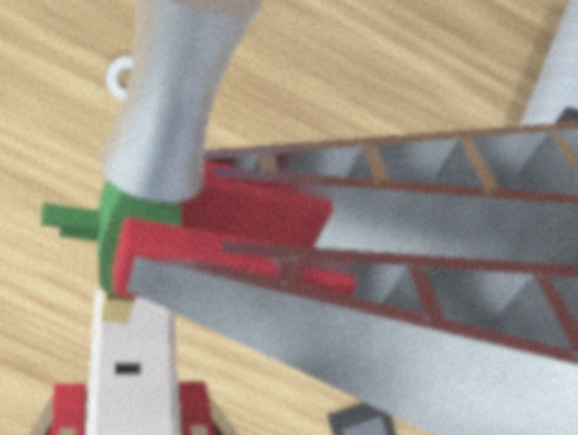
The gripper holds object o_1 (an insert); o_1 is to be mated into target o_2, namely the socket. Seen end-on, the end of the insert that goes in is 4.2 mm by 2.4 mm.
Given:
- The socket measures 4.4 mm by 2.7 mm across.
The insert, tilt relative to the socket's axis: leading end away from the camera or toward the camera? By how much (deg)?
1 degree toward
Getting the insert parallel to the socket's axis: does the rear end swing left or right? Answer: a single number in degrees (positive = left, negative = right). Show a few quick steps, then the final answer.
Leading end at (113, 317)
30 mm back along its center line: (162, 126)
If it were straight, that would be at (111, 122)
The difference has a component of 51.3 px right
At about 8.92 px/mm, that's 51.3 / 8.92 = 5.8 mm
Its rear end leans asin(5.8 / 30) = 11° that way, so its leading end points left
So: 11
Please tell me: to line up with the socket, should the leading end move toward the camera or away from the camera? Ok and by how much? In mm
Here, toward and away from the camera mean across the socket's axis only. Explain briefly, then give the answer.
Leading end at (113, 317), socket at (127, 368)
Gap along the axis ≈ 11.3 mm
Pushed straight in, it lands at (114, 368)
Its miss has a component of 0.0 px toward the camera
Scale that way ≈ 4.67 px/mm
Offset = 0.0 / 4.67 = 0.0 mm
So: 0.0 mm
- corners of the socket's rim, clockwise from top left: (114, 362), (141, 362), (141, 375), (114, 374)
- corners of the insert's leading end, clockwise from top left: (99, 310), (127, 313), (128, 324), (100, 321)
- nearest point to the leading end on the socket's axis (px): (128, 317)
